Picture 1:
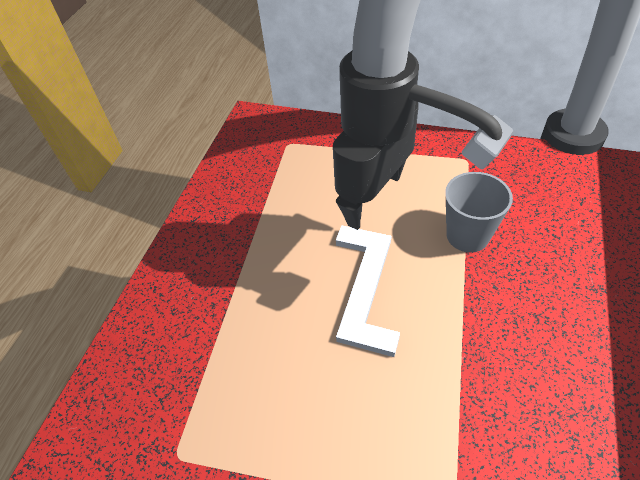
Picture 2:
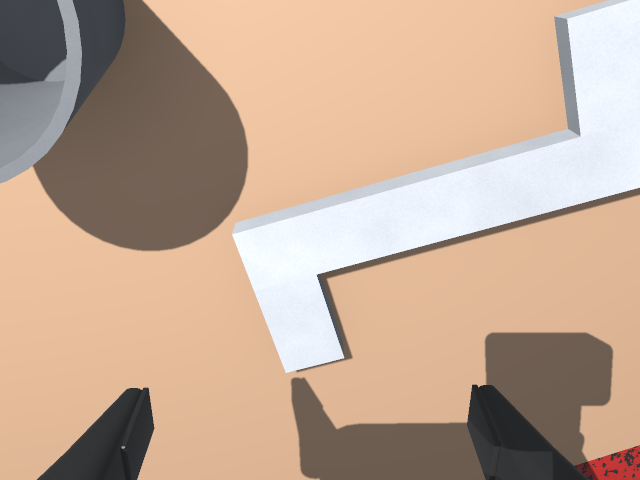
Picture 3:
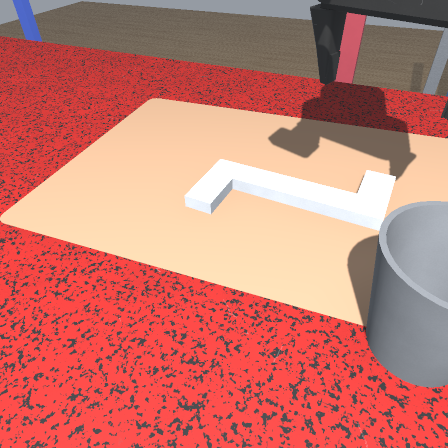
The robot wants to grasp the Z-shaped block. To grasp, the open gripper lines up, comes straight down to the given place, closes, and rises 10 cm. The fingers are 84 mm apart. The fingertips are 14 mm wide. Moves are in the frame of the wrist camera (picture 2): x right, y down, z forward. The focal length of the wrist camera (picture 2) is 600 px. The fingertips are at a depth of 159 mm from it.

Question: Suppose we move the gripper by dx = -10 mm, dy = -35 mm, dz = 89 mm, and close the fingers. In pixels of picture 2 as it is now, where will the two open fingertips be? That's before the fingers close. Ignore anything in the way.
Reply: [187, 263] and [390, 262]

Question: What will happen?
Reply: A finger hits the Z-shaped block on the way in.
